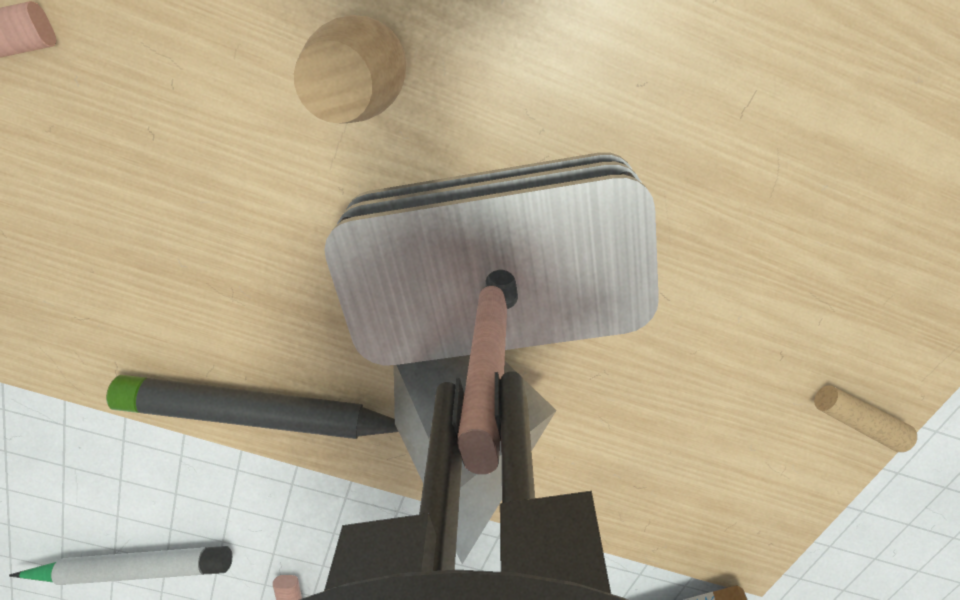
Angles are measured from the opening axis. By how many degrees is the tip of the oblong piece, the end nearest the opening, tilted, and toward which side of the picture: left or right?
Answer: 2° to the right
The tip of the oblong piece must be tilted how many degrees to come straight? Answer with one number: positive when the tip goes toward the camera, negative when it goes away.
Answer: +2°
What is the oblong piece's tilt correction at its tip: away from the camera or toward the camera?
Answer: The tip needs 2° toward the camera.
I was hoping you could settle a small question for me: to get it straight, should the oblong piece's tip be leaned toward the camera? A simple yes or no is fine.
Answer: Yes
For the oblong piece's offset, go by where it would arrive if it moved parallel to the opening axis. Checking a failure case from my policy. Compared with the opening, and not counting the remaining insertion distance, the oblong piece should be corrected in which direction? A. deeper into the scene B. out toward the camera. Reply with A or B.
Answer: B
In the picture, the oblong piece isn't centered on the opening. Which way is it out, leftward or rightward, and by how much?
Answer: Leftward, 2.7 mm
